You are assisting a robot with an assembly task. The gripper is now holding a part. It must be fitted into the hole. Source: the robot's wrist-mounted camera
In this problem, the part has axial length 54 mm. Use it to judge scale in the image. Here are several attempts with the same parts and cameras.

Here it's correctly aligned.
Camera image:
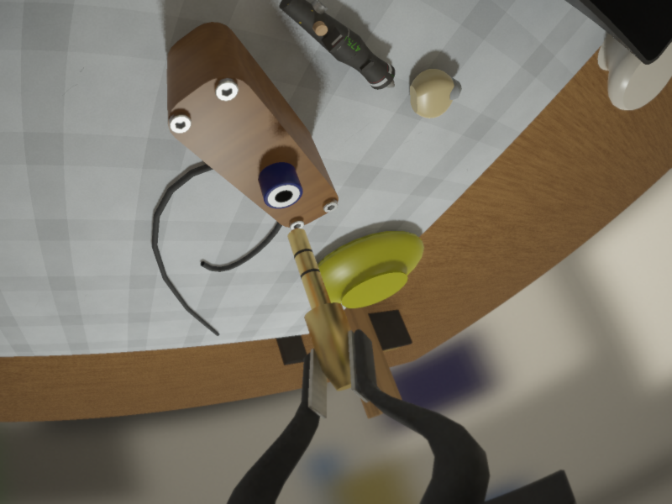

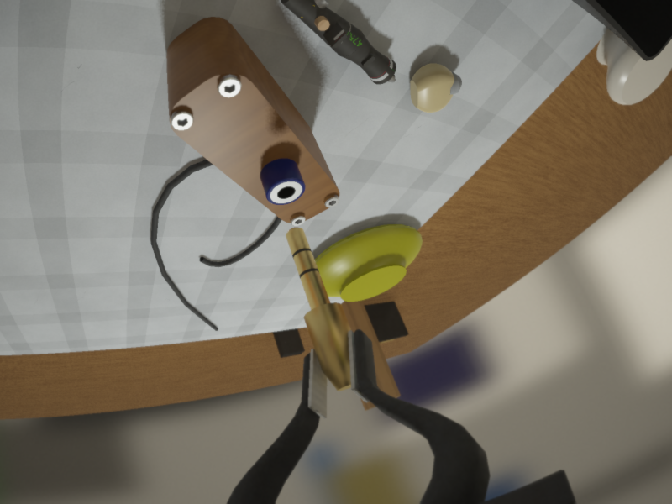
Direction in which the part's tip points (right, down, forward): [-0.34, -0.83, 0.44]

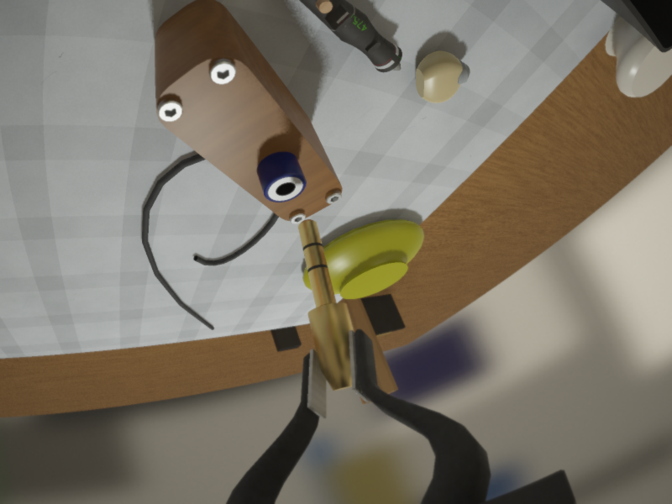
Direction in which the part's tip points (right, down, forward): [-0.23, -0.89, 0.39]

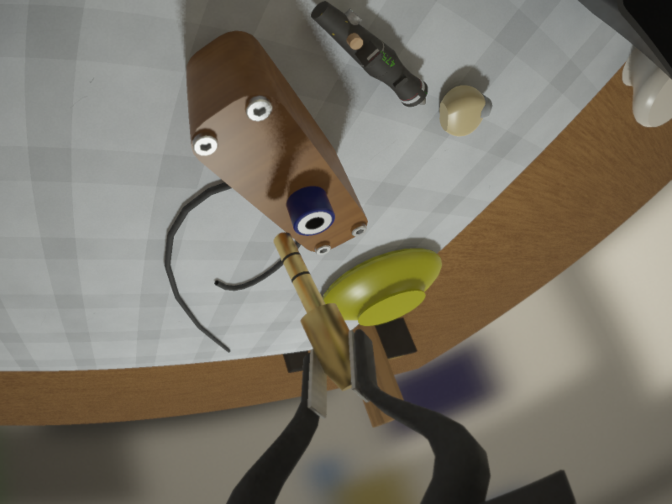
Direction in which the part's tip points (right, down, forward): [-0.44, -0.79, 0.43]

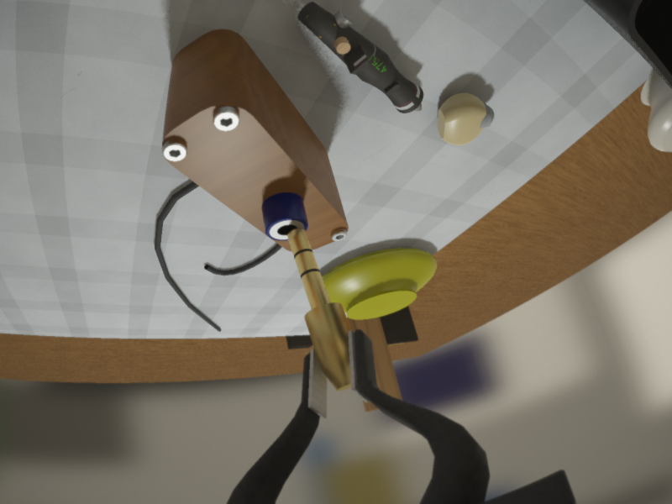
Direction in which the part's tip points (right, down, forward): [-0.32, -0.82, 0.46]

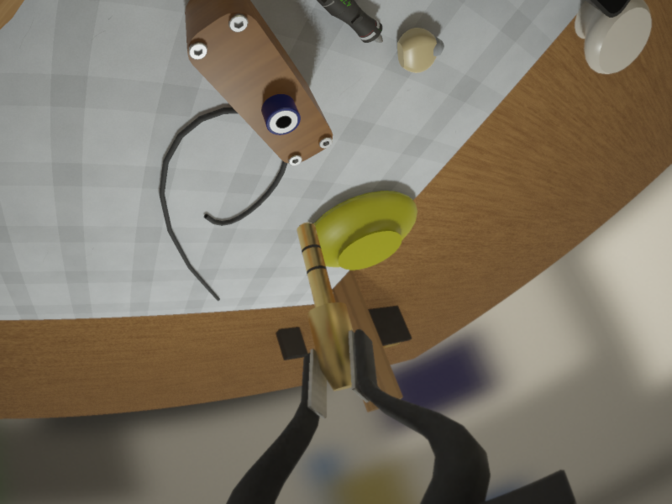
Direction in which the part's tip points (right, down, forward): [-0.25, -0.87, 0.43]

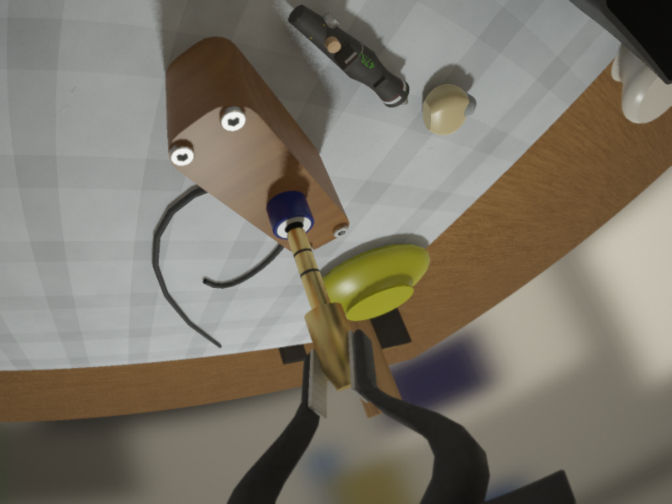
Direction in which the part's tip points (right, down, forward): [-0.33, -0.83, 0.45]

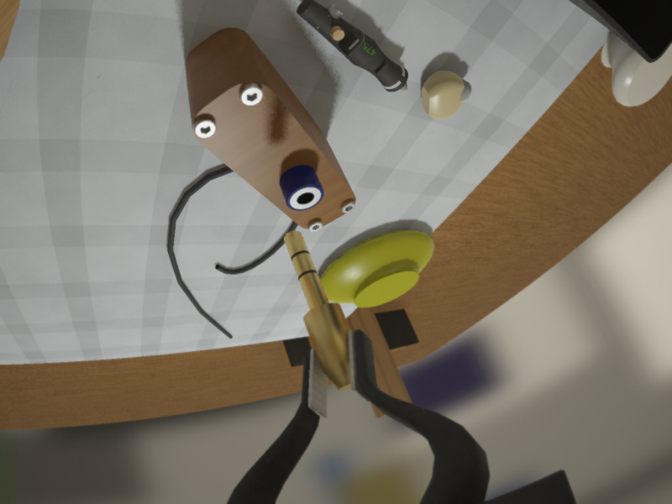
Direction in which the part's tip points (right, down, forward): [-0.35, -0.81, 0.48]
